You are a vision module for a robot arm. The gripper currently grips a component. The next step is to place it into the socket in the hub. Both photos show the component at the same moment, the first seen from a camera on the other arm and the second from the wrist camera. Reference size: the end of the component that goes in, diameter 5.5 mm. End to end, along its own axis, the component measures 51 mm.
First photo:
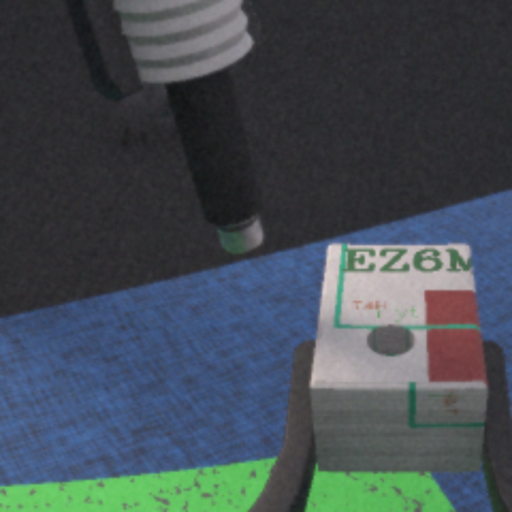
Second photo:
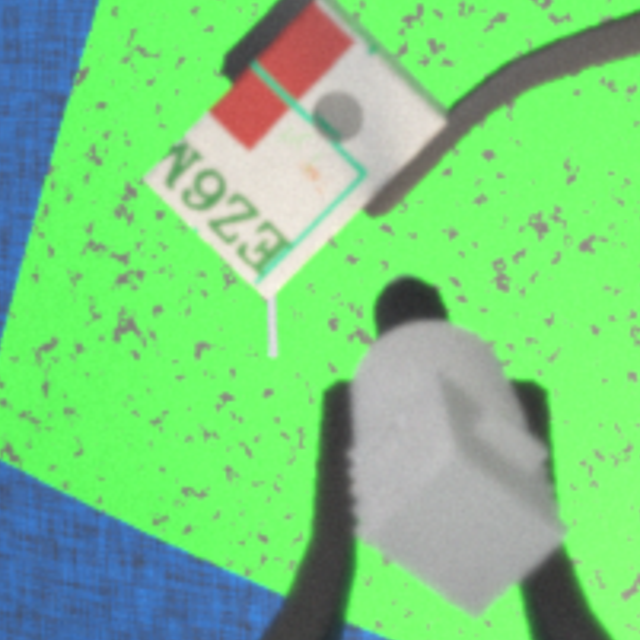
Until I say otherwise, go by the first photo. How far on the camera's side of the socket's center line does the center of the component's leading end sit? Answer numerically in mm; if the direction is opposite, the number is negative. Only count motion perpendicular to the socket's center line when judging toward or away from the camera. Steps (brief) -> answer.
Leading end at [243, 240], socket at [390, 340]
Gap along the axis ≈ 9.8 mm
Pushed straight in, it lands at [250, 301]
Its miss has a component of 47.4 px further from the camera
Scale that way ≈ 4.83 px/mm
Offset = 47.4 / 4.83 = 9.8 mm
Final answer: -9.8
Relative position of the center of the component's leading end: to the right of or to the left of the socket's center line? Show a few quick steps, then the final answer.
Leading end at [243, 240], socket at [390, 340]
Gap along the axis ≈ 9.8 mm
Pushed straight in, it lands at [250, 301]
Its miss has a component of 137.5 px to the left
Scale that way ≈ 7.76 px/mm
Offset = 137.5 / 7.76 = 17.7 mm
Final answer: left
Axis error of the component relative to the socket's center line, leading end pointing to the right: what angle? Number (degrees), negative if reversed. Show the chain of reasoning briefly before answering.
Leading end at [243, 240]
30 mm back along its center line: [182, 20]
If it were straight, that would be at [221, 14]
The difference has a component of 39.0 px to the left
At about 8.8 px/mm, that's 39.0 / 8.8 = 4.4 mm
Its tail end leans asin(4.4 / 30) = 8° that way, so its leading end points to the right
Final answer: 8
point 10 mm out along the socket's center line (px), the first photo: [390, 275]
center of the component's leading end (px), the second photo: [404, 295]
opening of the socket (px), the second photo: [337, 116]
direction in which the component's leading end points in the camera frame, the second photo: [-0.11, -0.15, 0.98]
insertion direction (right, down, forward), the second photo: [0.02, -0.07, 1.00]
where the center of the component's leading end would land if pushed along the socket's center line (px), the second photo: [408, 272]
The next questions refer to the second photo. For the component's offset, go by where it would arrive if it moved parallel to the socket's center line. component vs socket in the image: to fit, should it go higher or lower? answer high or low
high
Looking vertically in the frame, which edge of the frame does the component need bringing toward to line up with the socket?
The top edge
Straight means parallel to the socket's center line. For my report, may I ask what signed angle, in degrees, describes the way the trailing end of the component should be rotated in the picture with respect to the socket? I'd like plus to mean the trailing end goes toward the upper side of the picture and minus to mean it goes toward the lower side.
+5°
